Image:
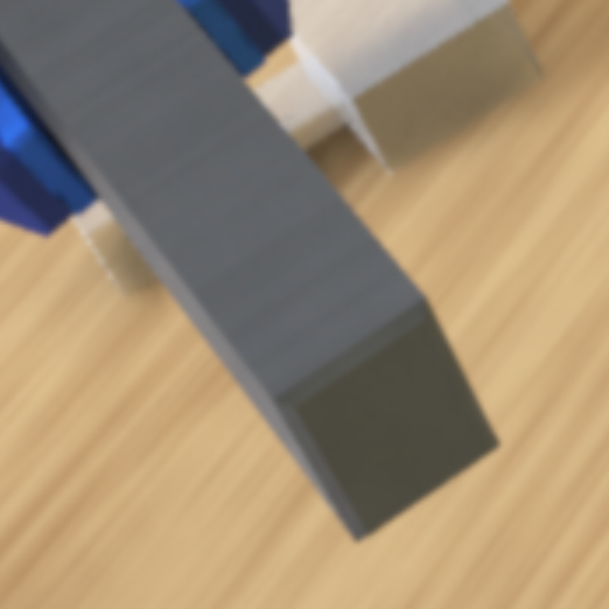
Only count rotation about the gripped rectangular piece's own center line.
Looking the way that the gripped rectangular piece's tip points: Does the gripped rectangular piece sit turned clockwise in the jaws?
No

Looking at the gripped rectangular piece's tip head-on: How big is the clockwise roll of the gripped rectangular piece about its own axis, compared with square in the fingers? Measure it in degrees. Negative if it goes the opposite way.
9.3
